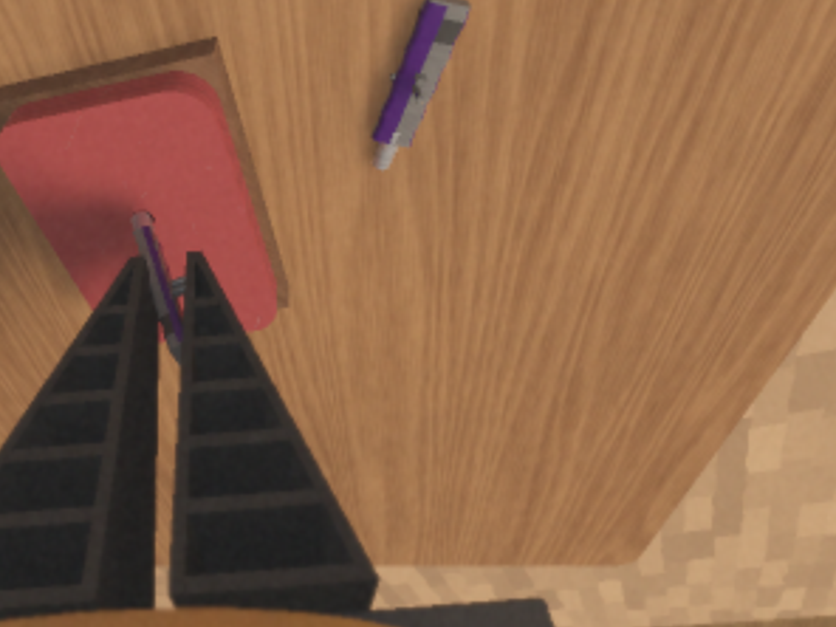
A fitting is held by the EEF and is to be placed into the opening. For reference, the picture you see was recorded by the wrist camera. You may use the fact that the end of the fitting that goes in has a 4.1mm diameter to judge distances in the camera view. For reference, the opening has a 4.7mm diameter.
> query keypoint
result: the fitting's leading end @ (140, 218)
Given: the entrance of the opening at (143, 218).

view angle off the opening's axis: 41 degrees
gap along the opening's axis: 1.6 mm
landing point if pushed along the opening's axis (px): (142, 214)
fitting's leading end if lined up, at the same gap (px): (142, 223)
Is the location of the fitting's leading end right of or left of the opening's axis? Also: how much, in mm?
left, 0.6 mm
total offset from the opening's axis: 1.3 mm
